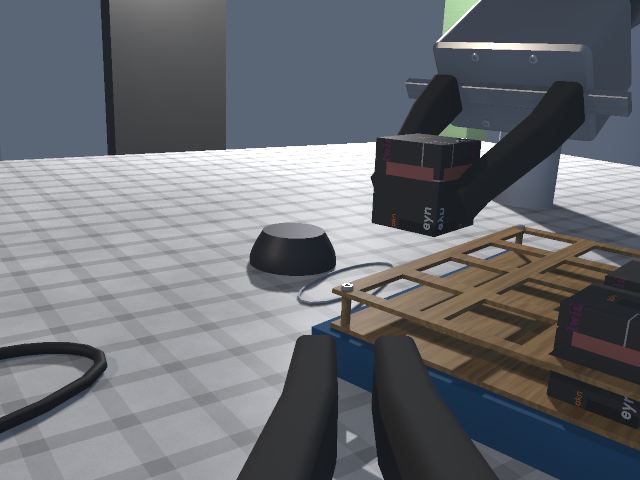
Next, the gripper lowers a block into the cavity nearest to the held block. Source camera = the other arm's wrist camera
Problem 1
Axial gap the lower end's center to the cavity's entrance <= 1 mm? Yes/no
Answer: No
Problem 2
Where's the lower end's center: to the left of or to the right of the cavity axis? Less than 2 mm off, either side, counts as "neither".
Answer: Right
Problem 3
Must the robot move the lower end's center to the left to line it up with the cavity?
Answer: Yes
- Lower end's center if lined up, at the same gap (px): x=417, y=223
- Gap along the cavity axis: 36.6 mm
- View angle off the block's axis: 77 degrees
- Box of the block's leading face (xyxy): [372, 213, 472, 237]
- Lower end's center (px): x=422, y=224
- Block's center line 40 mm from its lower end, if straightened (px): x=429, y=144
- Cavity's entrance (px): x=411, y=291
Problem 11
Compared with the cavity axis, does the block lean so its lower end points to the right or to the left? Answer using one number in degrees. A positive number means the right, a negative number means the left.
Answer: 0
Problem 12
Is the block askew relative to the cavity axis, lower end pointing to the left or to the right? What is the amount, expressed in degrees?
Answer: 0 degrees
